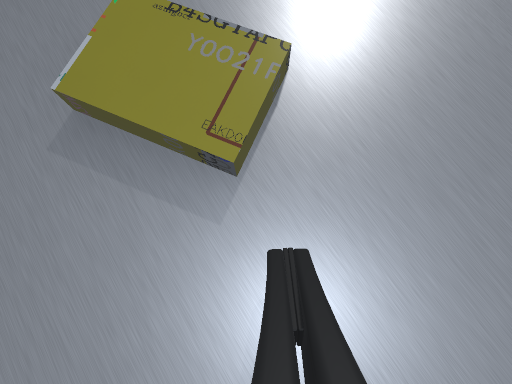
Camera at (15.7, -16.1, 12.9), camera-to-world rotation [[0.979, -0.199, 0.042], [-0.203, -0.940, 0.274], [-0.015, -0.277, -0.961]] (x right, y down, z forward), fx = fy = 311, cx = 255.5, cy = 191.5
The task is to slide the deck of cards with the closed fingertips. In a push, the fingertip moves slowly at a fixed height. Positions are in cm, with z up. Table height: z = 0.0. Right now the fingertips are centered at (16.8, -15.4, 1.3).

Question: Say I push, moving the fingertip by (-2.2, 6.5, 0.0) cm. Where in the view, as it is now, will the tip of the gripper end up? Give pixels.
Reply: (201, 112)

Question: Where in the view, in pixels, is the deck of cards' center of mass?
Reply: (178, 77)

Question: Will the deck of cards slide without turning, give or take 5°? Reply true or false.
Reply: true

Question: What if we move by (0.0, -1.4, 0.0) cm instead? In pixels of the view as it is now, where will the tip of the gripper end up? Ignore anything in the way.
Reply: (296, 294)

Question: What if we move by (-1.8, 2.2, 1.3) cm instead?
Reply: (224, 198)

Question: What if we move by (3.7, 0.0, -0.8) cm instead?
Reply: (376, 237)
